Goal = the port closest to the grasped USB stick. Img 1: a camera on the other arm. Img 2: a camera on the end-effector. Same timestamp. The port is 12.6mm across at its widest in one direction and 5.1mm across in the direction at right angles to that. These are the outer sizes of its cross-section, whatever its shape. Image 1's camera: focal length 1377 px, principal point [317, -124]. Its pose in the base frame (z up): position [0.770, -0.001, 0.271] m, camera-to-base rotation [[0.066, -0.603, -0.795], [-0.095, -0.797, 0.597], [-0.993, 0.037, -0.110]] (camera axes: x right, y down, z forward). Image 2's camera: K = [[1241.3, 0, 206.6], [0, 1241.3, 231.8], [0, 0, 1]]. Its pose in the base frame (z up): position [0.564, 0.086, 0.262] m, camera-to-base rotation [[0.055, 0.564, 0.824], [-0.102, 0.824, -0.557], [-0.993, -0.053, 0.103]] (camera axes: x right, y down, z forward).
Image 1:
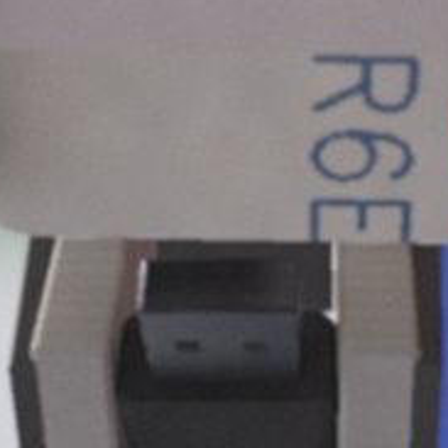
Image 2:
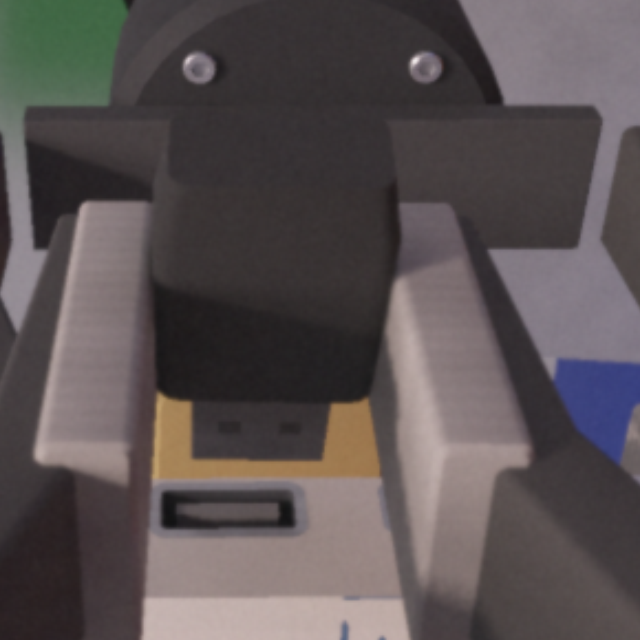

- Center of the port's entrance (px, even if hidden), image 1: [184, 198]
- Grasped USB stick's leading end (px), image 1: [219, 283]
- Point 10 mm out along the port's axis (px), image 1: [189, 295]
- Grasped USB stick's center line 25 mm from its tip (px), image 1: [234, 421]
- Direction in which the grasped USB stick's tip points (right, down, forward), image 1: [0.00, -0.70, -0.71]
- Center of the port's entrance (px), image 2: [227, 509]
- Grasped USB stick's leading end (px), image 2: [256, 440]
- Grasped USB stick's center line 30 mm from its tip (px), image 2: [274, 221]
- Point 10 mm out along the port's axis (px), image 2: [229, 427]
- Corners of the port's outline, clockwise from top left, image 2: [160, 490], [293, 489], [297, 528], [159, 529]
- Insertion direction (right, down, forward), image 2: [0.00, 0.85, 0.53]
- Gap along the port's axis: 7 mm
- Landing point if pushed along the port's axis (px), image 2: [254, 494]
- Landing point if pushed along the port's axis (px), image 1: [216, 217]
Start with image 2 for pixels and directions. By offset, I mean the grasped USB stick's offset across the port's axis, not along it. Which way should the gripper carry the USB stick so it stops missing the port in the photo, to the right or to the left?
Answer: It should carry it to the left.
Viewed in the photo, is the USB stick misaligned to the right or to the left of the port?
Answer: Right
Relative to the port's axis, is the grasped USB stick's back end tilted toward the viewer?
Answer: Yes
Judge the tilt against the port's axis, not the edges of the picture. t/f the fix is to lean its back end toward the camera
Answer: false
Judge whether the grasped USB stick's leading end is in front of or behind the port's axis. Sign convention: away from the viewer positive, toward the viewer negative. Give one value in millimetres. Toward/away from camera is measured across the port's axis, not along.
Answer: 2
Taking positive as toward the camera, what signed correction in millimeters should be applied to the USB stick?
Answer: +2 mm
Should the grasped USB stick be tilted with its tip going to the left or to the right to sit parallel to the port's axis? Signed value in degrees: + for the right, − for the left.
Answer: 1
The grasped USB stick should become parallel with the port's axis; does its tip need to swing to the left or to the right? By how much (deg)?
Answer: Right, 1°
